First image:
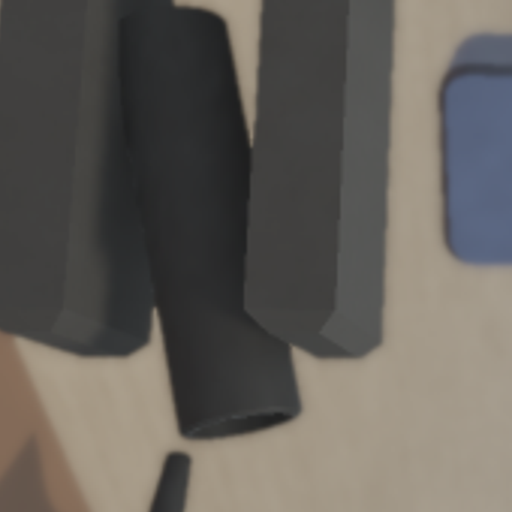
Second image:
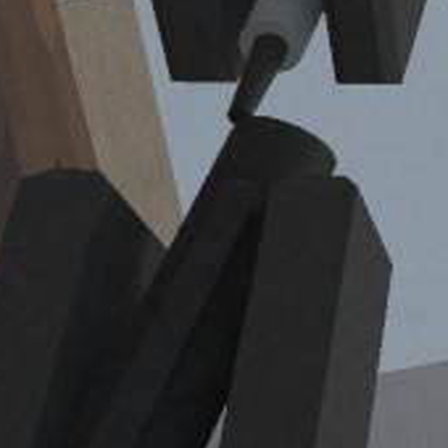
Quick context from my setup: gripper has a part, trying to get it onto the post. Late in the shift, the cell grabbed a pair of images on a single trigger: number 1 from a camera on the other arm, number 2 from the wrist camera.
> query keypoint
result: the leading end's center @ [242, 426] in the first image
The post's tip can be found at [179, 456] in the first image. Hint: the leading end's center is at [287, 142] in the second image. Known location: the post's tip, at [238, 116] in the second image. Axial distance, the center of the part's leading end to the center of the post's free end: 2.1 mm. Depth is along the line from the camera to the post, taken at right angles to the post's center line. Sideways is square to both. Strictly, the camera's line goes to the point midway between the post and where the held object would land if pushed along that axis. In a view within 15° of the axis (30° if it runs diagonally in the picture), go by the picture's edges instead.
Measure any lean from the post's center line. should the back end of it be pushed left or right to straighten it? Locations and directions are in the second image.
right

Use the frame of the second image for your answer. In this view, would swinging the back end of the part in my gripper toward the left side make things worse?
Yes

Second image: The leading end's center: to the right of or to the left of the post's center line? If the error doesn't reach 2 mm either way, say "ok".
right

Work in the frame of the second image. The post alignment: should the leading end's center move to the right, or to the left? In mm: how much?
left, 4.7 mm

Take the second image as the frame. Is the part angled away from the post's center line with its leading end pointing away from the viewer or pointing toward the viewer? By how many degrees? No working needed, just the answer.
toward, 26°
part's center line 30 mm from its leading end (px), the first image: [176, 73]
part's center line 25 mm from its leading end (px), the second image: [147, 424]
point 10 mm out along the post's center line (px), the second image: [202, 193]
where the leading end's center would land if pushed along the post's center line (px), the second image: [293, 126]
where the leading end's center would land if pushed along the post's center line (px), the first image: [237, 450]

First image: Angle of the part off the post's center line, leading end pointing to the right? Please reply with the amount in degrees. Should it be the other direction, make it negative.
21

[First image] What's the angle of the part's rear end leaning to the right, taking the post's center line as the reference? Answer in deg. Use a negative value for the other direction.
-21
